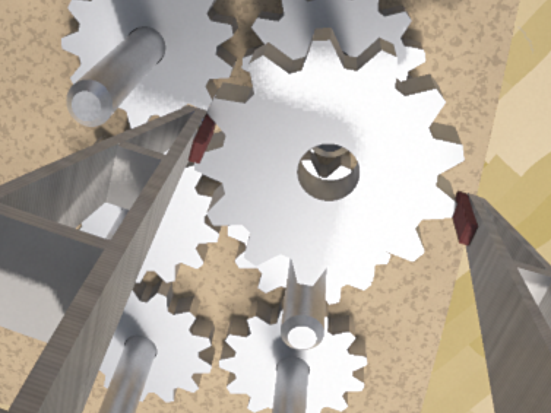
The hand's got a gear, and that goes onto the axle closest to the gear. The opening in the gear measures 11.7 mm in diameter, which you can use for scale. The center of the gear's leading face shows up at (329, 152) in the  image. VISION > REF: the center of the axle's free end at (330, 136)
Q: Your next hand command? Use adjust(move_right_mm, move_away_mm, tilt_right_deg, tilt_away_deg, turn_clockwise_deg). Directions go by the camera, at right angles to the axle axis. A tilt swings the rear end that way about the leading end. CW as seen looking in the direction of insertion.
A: adjust(-0.1, 0.2, 0, 0, 0)
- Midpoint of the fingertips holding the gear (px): (336, 162)
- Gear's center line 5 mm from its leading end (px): (329, 162)
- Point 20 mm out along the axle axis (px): (327, 177)
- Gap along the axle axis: 9 mm
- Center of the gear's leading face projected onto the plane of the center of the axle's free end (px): (330, 136)
